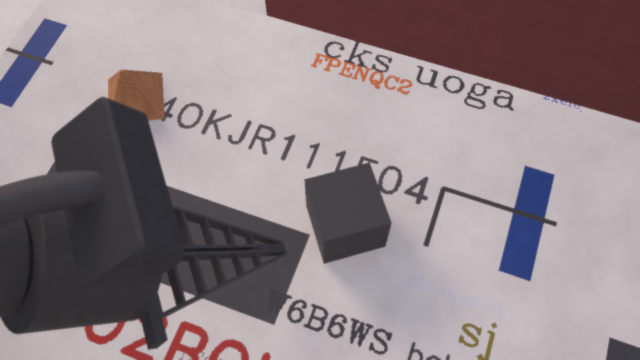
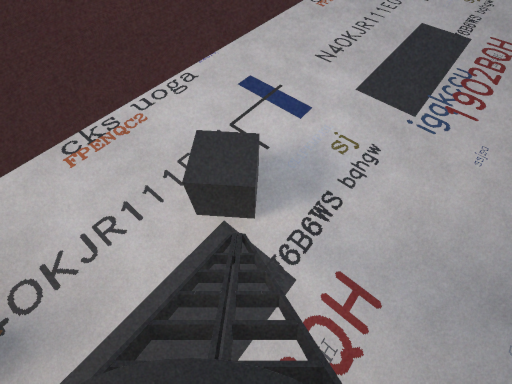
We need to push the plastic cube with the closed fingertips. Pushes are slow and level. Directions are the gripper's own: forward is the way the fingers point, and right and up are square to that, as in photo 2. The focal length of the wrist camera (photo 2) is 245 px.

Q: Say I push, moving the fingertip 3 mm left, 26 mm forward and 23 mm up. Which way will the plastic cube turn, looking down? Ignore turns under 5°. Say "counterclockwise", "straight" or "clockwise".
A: counterclockwise

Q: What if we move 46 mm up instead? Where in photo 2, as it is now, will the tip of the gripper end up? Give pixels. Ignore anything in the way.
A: [236, 161]

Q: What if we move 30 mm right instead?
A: [286, 237]
